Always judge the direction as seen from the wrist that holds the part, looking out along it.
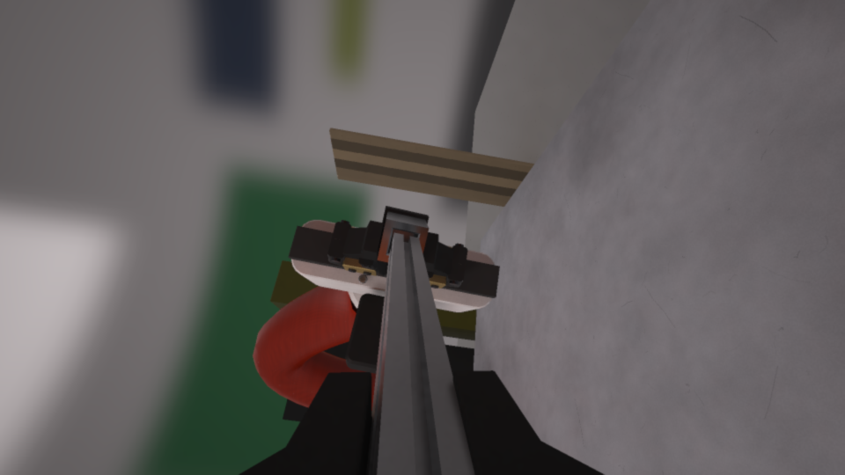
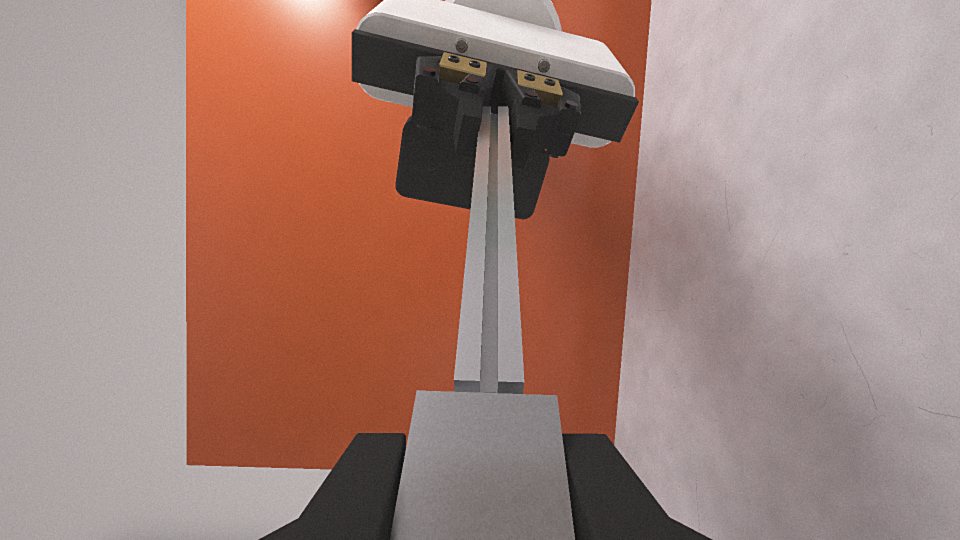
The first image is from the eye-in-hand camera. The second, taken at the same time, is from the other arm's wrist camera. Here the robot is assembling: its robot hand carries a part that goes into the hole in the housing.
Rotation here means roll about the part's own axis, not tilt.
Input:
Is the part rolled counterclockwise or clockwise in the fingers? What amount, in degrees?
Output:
clockwise, 11.9°
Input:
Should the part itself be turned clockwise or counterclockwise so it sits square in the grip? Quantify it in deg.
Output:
counterclockwise, 11.9°
